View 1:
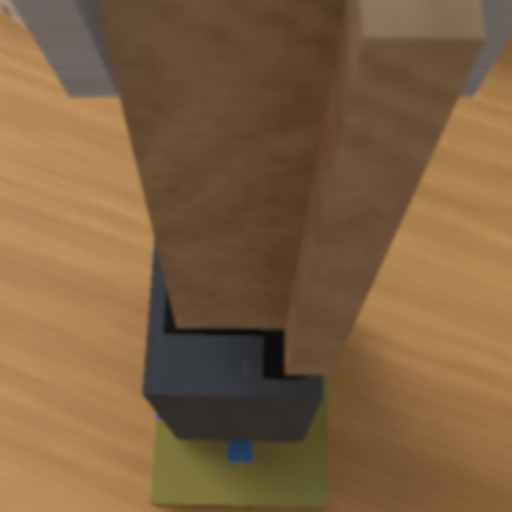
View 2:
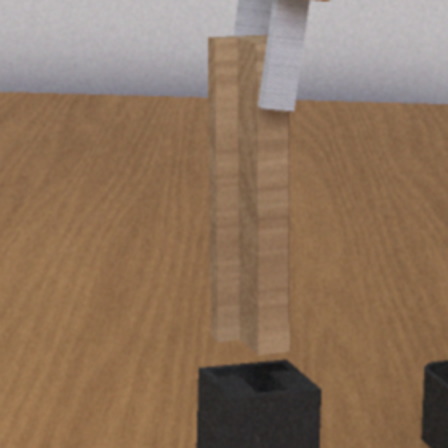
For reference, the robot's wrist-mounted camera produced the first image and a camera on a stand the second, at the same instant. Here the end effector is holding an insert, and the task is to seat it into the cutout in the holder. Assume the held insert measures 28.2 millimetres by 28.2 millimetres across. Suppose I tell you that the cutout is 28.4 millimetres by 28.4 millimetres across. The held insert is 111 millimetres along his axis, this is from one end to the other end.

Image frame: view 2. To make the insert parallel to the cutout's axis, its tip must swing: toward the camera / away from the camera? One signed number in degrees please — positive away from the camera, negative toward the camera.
0
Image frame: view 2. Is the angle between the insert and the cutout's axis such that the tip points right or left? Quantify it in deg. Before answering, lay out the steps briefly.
Tip at (259, 342)
50 mm back along its center line: (259, 206)
If it were straight, that would be at (264, 207)
The difference has a component of 4.8 px left
At about 2.78 px/mm, that's 4.8 / 2.78 = 1.7 mm
Its back end leans asin(1.7 / 50) = 2° that way, so its tip points right
Final answer: right, 2°
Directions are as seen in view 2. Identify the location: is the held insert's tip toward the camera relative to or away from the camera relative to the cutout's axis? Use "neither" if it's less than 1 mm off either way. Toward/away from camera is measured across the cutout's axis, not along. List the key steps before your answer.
View 2: tip at (259, 342), cutout at (258, 378)
View 1: tip at (253, 297), cutout at (235, 306)
Let g be the gap along the axis, d the offset away from view 2's camera, and s the offset to the right in view 2
s ≈ 0.0 mm
In view 2 it looks 12.8 mm out along the axis: 0.95 g + 0.32 d = 12.8
In view 1 it looks 3.5 mm across the axis (right is positive): 0.89 d - 0.46 s = 3.5
Solving: g = 12.1 mm, d = 3.9 mm
Final answer: away
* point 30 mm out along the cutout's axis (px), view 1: (231, 262)
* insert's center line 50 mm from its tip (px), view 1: (259, 193)
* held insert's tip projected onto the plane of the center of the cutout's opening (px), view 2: (258, 374)
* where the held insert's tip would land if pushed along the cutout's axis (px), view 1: (253, 313)
